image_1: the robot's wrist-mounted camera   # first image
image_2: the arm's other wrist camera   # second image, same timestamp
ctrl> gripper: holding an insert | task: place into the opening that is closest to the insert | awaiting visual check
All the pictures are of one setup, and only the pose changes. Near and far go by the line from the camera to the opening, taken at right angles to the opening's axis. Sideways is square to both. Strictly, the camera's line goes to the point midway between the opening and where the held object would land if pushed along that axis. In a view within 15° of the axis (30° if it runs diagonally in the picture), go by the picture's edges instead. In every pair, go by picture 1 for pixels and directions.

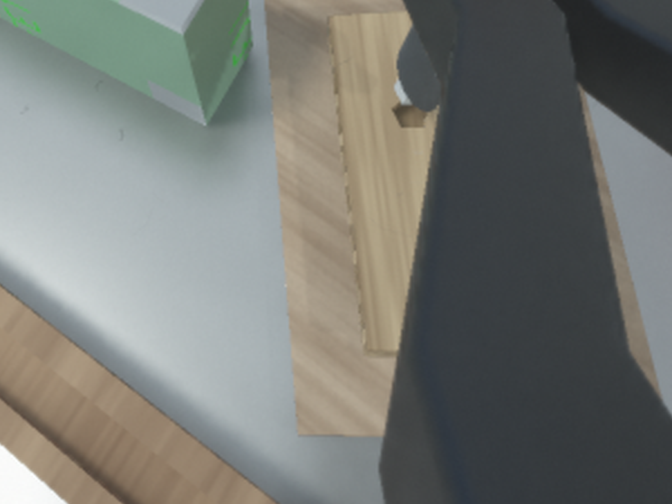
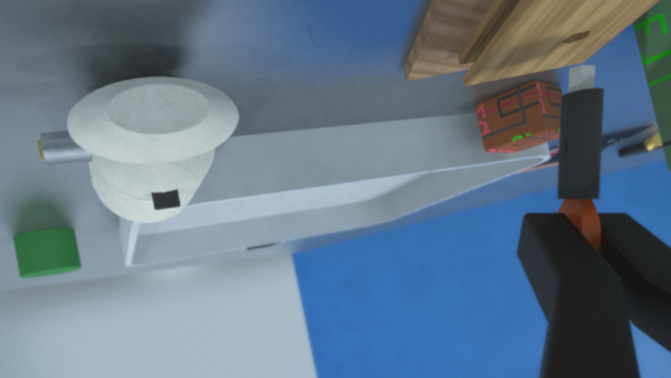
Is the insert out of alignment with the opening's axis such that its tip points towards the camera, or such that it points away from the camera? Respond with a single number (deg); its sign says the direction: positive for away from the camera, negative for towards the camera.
-13
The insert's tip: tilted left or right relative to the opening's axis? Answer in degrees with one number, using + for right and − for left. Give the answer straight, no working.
-7
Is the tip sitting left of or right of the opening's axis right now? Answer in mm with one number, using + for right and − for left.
-0.9
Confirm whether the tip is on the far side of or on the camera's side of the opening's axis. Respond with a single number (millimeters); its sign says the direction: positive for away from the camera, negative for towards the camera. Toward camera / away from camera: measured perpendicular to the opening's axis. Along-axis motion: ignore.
0.9

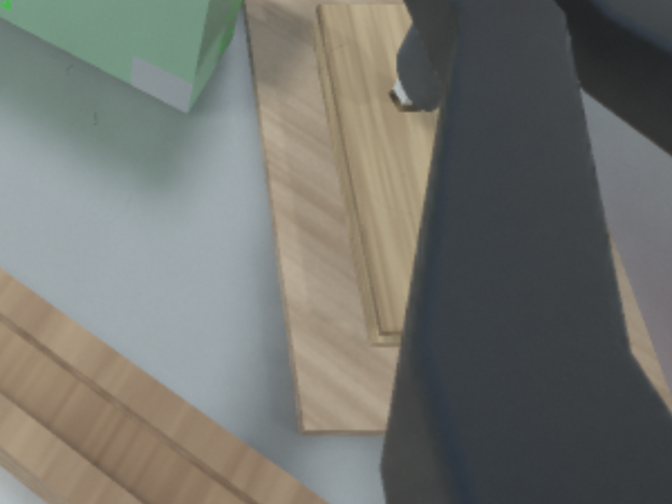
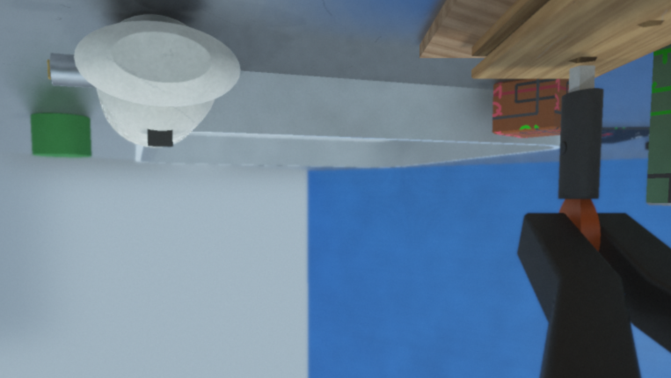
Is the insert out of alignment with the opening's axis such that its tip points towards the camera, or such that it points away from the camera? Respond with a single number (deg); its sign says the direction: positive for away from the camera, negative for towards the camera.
0
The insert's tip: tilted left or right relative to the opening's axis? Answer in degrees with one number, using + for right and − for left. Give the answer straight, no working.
0
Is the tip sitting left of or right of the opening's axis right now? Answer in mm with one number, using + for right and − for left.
0.0
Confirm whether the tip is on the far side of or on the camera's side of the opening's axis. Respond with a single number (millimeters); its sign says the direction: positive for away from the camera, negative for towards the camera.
0.0

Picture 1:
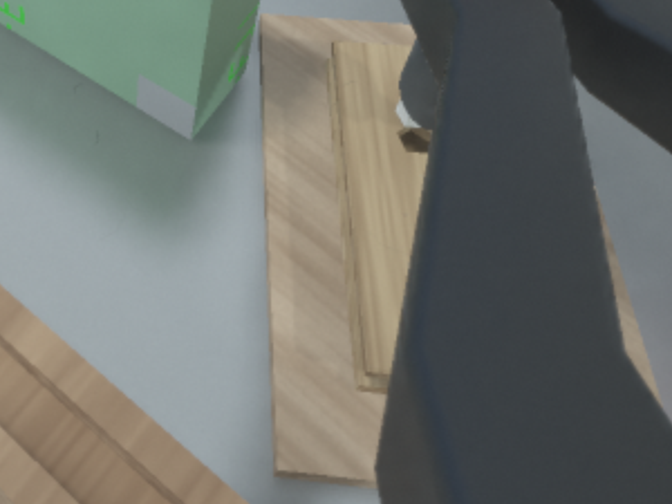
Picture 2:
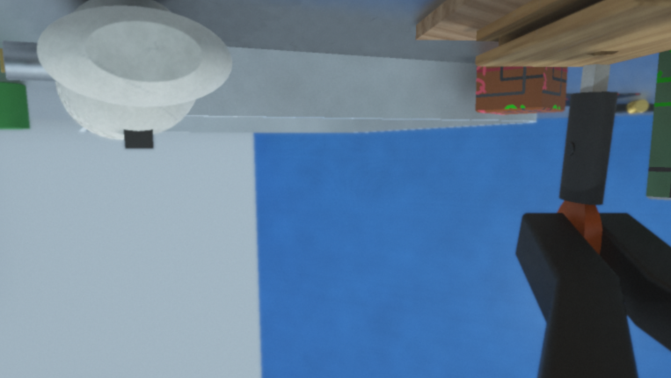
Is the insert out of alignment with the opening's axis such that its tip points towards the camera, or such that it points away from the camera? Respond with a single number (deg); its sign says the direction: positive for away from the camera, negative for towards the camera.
-3
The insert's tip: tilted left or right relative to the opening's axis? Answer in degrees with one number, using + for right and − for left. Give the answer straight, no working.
0
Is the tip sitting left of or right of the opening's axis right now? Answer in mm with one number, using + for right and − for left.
-1.9
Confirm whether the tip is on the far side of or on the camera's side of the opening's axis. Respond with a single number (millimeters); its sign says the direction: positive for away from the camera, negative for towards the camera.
2.1

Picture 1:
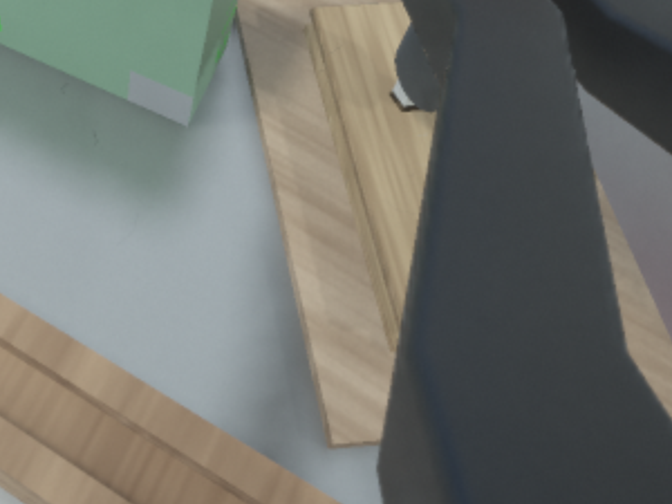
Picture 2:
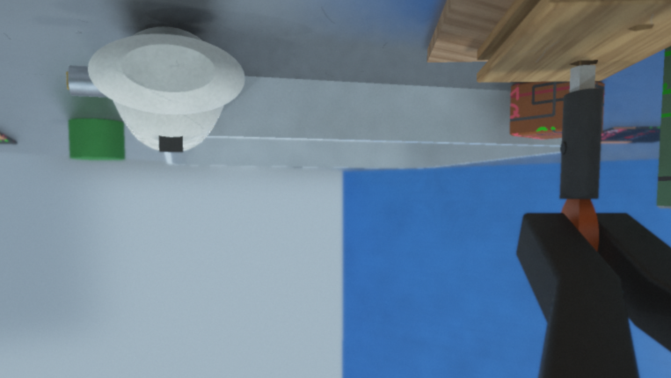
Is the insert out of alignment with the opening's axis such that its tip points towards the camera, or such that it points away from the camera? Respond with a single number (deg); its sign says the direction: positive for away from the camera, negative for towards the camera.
0
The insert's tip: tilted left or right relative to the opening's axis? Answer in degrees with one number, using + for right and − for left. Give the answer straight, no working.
0
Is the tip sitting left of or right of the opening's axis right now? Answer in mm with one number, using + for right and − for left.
-0.1
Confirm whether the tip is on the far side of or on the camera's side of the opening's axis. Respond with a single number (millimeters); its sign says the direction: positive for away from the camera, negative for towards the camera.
0.1

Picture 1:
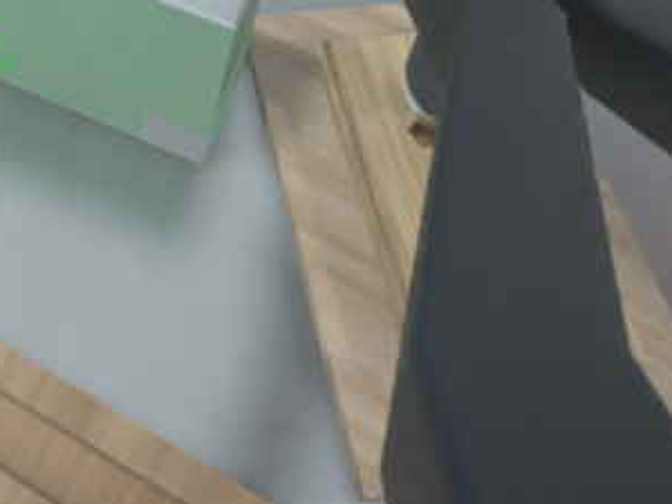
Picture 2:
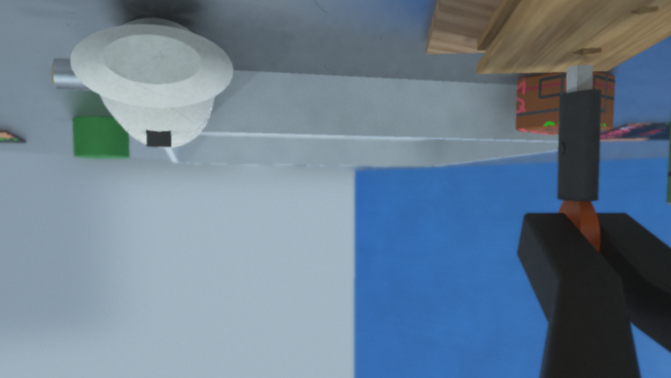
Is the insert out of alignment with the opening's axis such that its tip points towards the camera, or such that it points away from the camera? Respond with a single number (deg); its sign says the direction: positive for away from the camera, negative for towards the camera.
-1
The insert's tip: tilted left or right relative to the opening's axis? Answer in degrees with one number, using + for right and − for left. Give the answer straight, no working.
3
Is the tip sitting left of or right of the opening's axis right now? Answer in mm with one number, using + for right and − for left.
-3.1
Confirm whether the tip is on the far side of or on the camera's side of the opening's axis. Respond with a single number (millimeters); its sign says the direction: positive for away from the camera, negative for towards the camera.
3.1

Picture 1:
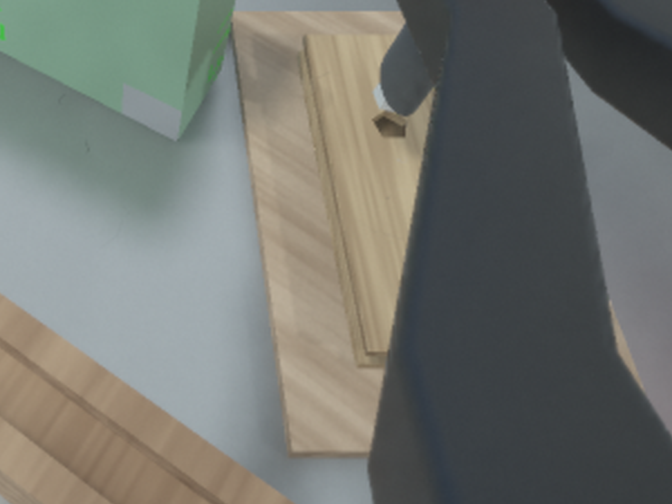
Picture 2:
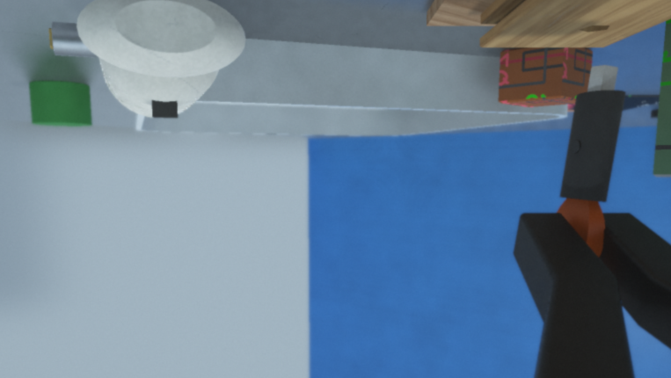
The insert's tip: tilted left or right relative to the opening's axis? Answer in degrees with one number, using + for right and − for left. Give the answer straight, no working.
-6
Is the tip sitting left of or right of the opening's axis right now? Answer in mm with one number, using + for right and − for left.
-1.9
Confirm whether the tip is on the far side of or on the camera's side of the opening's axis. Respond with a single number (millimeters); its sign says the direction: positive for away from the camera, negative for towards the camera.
-1.5
